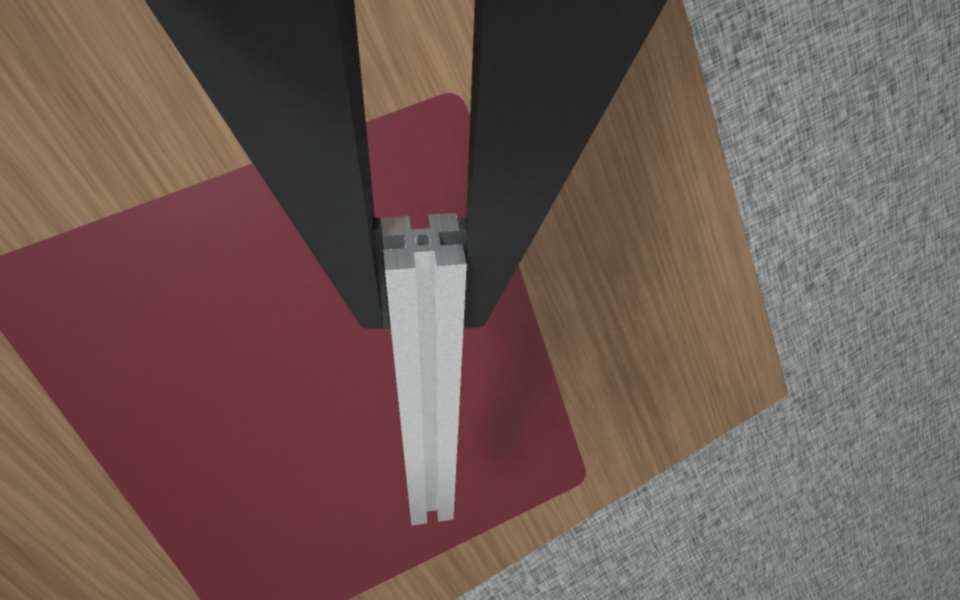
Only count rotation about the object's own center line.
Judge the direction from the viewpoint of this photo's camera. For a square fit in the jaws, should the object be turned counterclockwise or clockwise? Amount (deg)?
6° clockwise
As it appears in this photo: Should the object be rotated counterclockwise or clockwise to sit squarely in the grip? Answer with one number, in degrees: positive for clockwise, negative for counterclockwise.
+6
